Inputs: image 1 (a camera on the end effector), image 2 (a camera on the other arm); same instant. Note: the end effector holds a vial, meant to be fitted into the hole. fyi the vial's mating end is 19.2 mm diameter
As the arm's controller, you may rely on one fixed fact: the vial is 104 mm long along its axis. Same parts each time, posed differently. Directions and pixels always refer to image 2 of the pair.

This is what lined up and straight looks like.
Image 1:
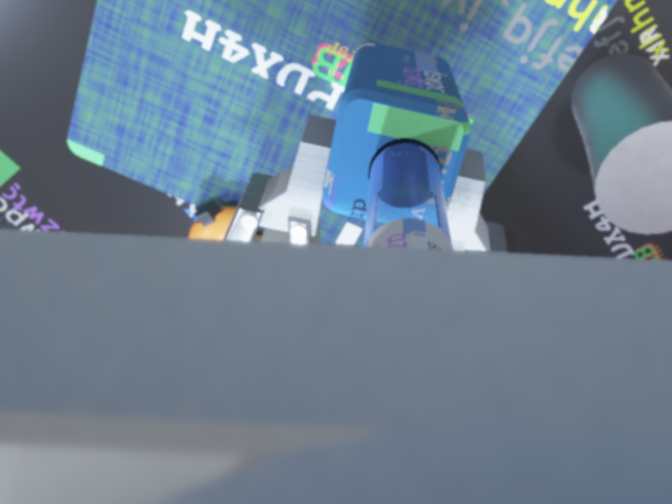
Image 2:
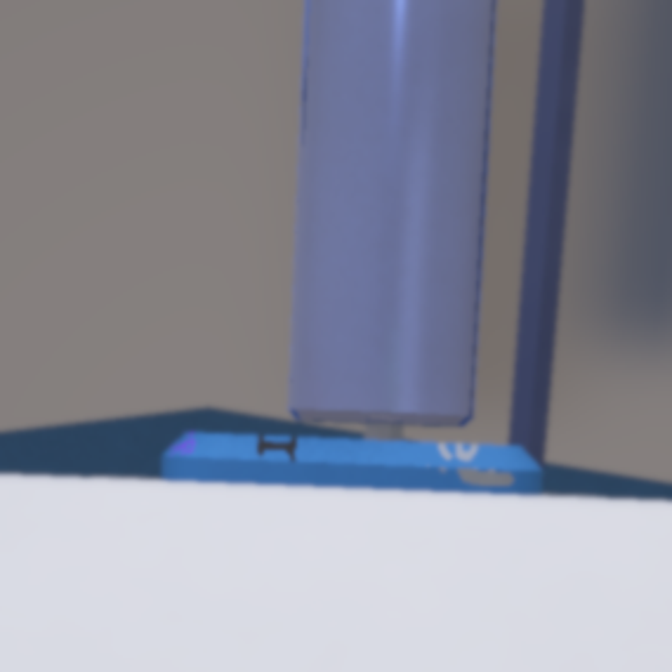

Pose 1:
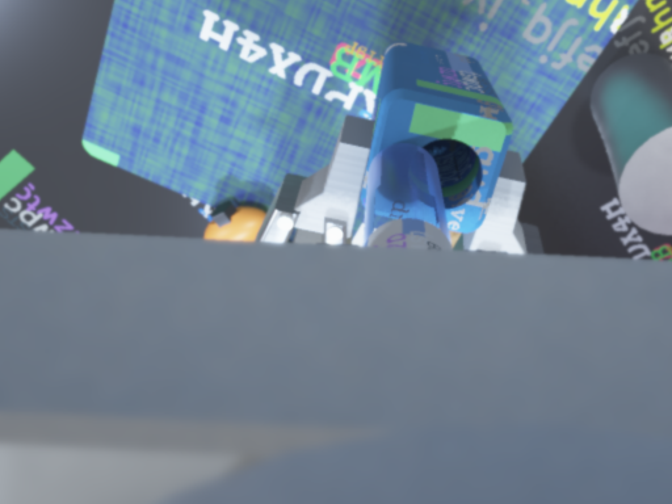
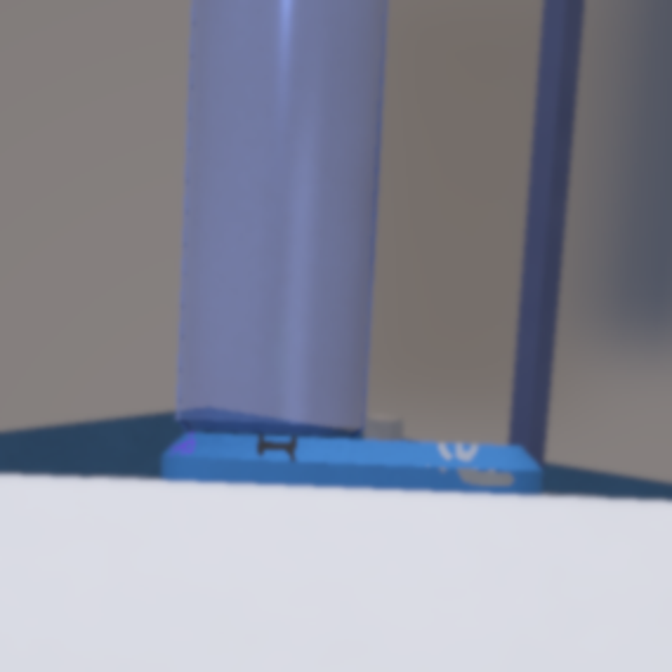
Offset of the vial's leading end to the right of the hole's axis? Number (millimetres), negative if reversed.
-11
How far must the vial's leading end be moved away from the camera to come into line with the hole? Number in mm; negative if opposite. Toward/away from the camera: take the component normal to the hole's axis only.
3
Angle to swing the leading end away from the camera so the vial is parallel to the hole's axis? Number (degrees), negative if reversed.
0.1
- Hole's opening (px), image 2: (379, 440)
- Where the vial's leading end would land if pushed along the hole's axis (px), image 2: (270, 436)

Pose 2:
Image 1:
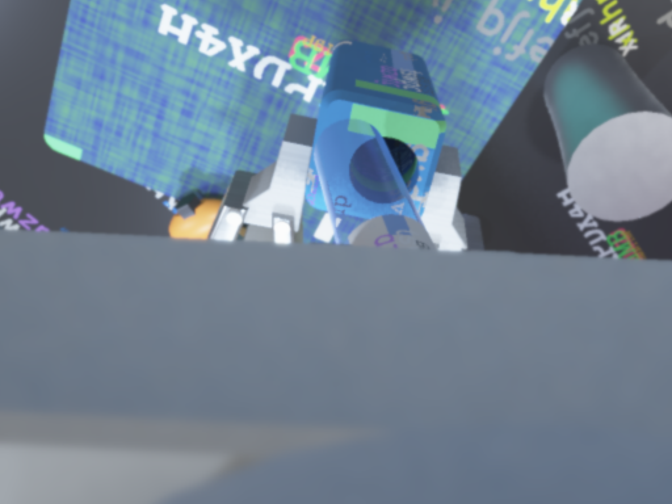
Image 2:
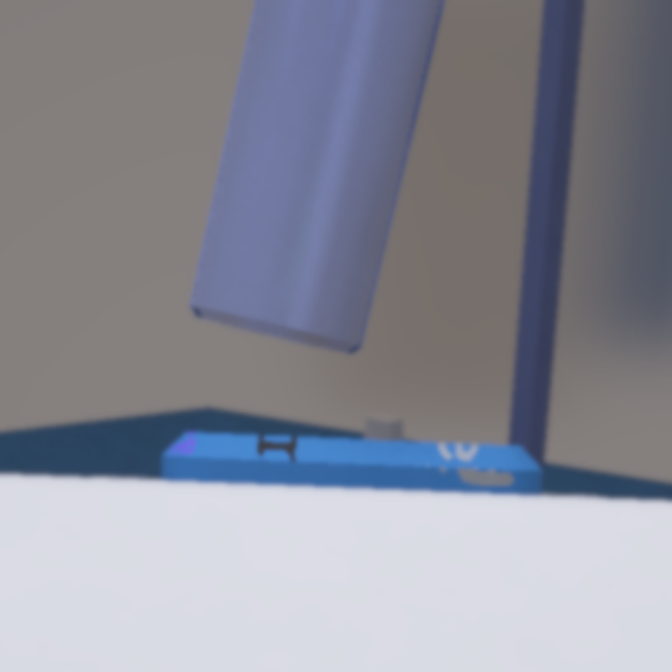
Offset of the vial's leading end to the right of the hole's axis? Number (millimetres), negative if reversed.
-12
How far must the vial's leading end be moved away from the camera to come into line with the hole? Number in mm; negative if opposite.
-7
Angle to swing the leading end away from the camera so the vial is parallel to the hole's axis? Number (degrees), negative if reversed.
-3.0
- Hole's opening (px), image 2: (379, 440)
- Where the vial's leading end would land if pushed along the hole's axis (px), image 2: (270, 436)

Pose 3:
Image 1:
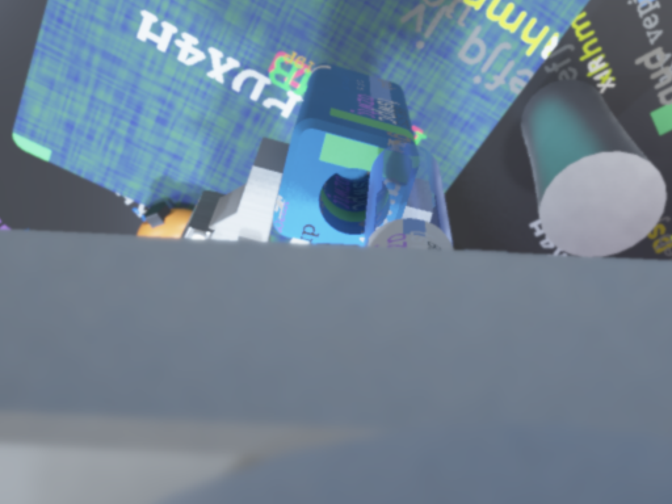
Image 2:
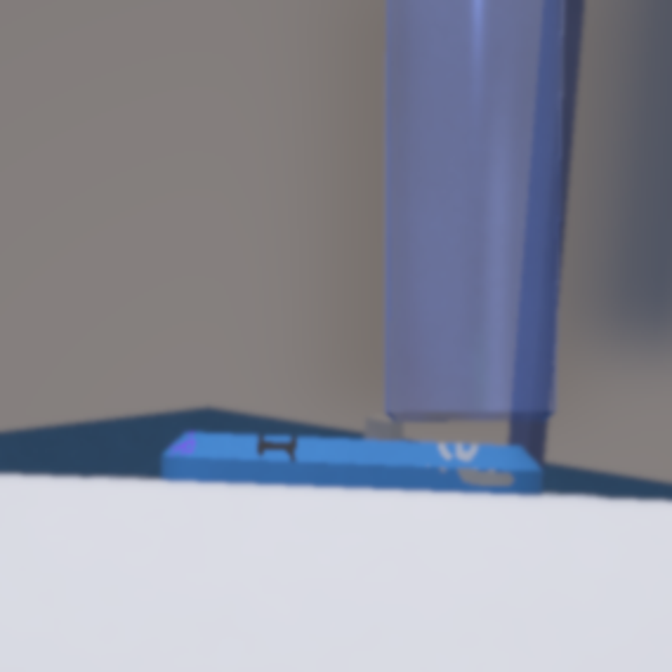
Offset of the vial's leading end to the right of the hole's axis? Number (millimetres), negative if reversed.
10
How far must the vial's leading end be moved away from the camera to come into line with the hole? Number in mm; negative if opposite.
-13
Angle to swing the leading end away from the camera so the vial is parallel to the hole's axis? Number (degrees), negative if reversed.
-0.8
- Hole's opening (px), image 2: (379, 440)
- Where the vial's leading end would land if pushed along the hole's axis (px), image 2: (468, 444)
